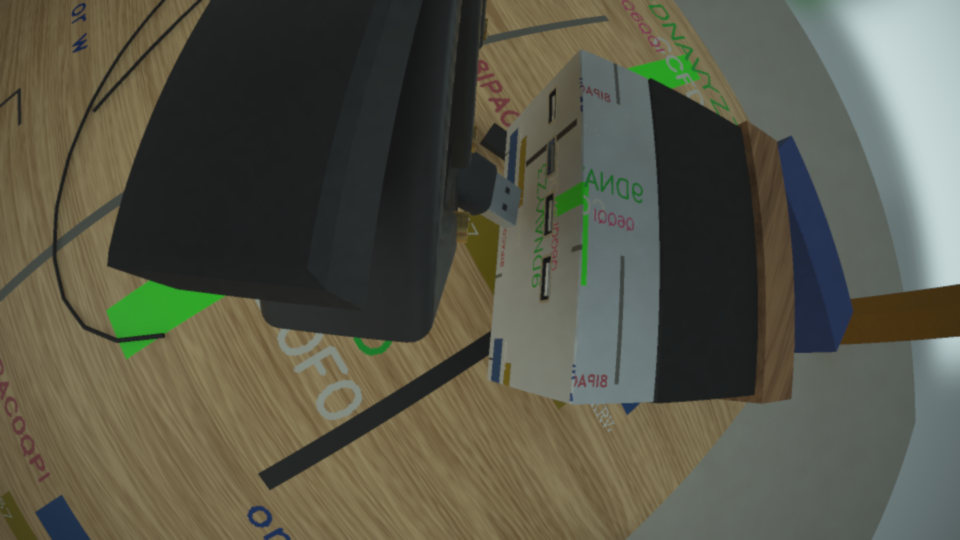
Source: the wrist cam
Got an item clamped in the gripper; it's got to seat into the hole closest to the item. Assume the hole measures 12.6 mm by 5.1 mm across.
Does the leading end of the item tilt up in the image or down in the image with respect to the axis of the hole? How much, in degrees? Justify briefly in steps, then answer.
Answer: Leading end at [513, 208]
20 mm back along its center line: [463, 177]
If it were straight, that would be at [446, 195]
The difference has a component of 20.8 px up in the image
At about 3.72 px/mm, that's 20.8 / 3.72 = 5.6 mm
Its back end leans asin(5.6 / 20) = 16° that way, so its leading end points down in the image
Answer: 16° down
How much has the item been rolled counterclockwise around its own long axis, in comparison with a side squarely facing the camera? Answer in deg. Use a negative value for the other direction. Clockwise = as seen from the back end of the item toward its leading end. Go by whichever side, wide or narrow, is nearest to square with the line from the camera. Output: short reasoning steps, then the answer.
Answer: Across its leading end, its midline runs from [510, 227] to [516, 190]
Square to the camera, that would run from [501, 226] to [524, 191]
So it's rolled about 34° counterclockwise
Answer: 34
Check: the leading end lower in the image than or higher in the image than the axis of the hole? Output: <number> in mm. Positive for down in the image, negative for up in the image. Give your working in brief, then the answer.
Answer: Leading end at [513, 208], hole at [549, 214]
Gap along the axis ≈ 11.1 mm
Pushed straight in, it lands at [547, 216]
Its miss has a component of 2.3 px down in the image
Scale that way ≈ 3.33 px/mm
Offset = 2.3 / 3.33 = 0.7 mm
Answer: 0.7
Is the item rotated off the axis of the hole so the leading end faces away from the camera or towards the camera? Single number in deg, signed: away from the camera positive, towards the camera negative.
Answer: 21
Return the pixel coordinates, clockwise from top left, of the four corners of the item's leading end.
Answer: [510, 192], [522, 189], [516, 226], [504, 228]
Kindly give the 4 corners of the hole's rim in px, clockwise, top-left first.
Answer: [545, 197], [553, 192], [552, 232], [544, 236]
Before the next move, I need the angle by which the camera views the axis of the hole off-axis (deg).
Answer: 64
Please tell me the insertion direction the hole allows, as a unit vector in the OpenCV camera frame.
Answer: [0.94, 0.14, 0.32]
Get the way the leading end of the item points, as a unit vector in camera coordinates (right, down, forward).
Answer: [0.68, 0.31, 0.66]
